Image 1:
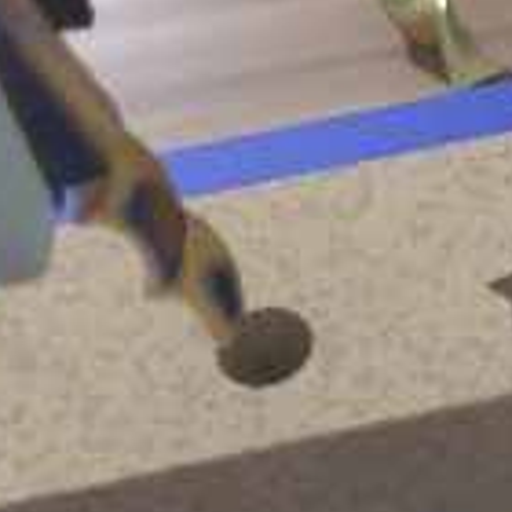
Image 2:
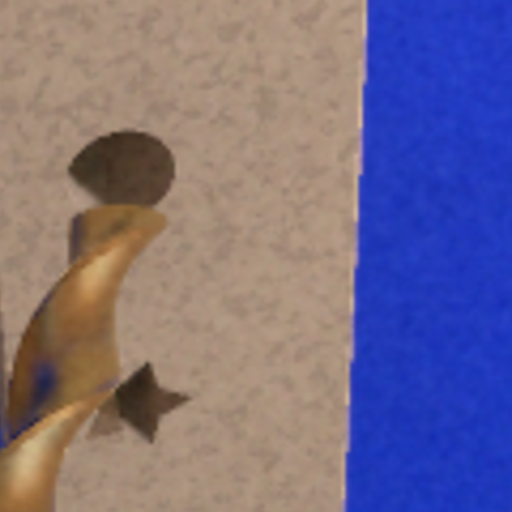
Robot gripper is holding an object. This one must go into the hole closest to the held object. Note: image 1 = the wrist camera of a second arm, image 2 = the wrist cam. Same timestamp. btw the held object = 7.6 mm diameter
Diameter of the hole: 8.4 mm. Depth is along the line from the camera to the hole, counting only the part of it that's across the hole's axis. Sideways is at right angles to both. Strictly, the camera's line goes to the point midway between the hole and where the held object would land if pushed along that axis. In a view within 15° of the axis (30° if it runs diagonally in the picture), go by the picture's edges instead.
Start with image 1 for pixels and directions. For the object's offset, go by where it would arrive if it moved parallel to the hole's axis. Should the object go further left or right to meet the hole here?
right

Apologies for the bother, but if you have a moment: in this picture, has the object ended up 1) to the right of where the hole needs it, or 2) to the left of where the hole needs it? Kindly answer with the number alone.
2

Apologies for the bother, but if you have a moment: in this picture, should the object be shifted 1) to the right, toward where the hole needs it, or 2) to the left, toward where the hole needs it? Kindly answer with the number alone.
1

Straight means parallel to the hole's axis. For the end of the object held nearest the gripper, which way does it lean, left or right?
left

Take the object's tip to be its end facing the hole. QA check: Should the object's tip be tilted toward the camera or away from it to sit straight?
The tip should be tilted 19° toward the camera.

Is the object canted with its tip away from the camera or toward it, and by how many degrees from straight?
Tip away from the camera, 19°

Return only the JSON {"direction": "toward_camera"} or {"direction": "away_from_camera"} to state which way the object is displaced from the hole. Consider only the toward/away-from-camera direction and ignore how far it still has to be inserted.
{"direction": "toward_camera"}

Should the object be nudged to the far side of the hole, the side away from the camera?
Yes
